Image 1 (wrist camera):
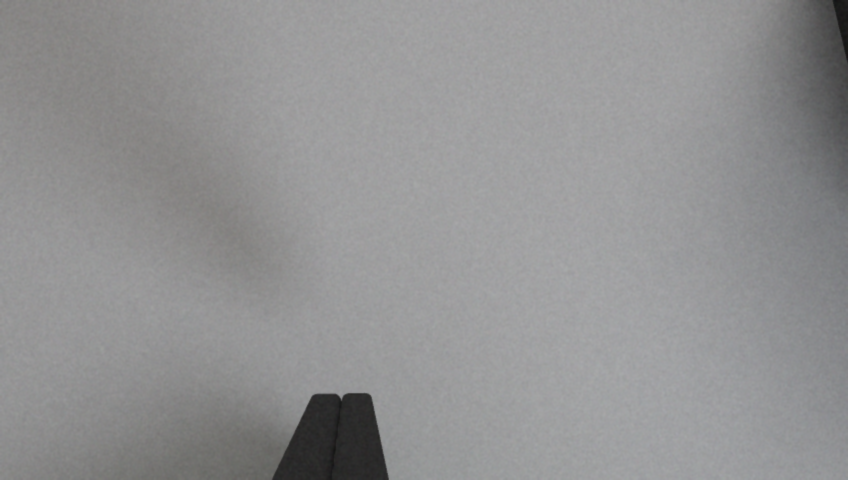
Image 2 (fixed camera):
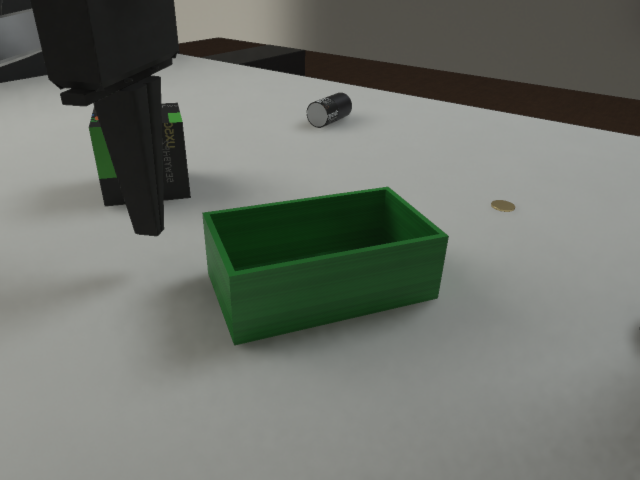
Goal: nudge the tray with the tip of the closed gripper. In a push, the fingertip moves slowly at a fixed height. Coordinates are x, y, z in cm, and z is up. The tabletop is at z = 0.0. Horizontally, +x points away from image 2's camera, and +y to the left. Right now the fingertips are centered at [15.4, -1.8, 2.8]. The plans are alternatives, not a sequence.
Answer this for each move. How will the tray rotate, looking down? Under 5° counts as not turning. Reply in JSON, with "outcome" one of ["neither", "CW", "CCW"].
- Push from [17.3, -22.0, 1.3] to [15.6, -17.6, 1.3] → {"outcome": "neither"}
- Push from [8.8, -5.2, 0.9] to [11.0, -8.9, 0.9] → {"outcome": "neither"}
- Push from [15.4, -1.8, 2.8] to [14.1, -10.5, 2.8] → {"outcome": "neither"}
